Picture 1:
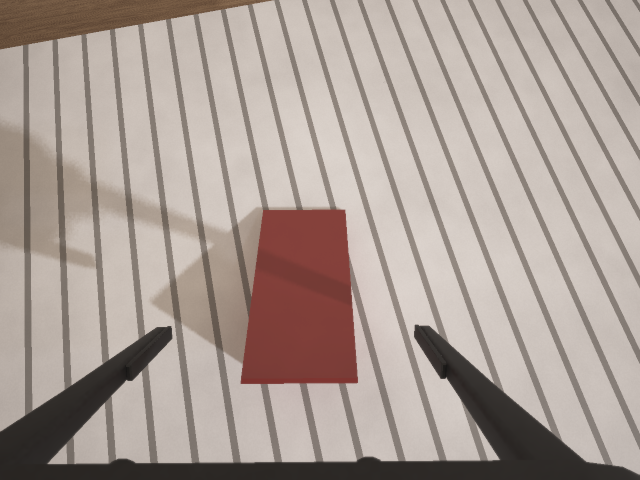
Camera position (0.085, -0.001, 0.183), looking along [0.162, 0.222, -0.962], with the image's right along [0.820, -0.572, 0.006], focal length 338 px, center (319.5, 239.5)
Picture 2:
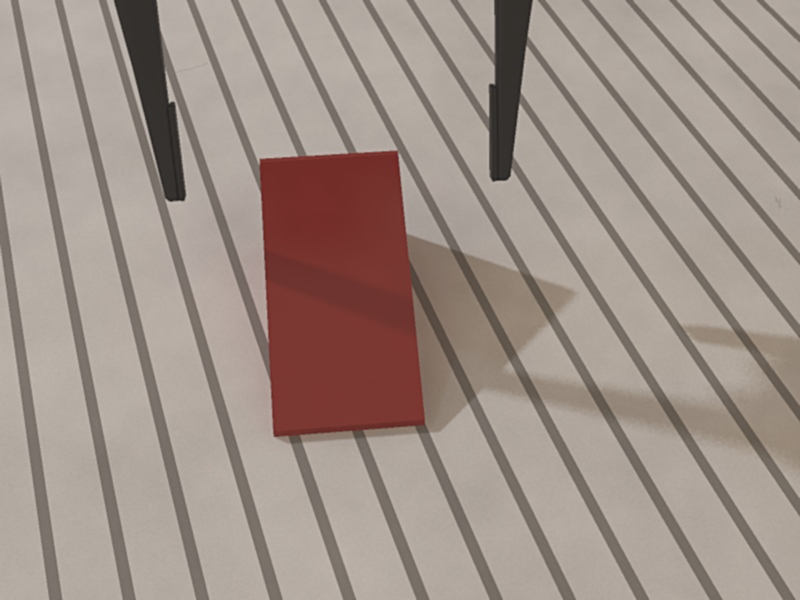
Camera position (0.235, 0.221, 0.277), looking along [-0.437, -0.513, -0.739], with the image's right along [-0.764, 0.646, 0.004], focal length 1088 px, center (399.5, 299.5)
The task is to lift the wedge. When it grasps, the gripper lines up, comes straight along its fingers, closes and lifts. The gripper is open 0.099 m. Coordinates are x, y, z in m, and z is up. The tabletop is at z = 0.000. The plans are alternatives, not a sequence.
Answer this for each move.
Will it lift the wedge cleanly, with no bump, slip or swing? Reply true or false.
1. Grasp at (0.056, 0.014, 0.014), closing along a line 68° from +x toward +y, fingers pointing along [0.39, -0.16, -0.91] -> false
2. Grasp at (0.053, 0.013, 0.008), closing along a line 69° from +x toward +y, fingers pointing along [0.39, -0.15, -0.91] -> false
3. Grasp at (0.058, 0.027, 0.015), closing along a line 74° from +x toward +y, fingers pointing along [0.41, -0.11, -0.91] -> false
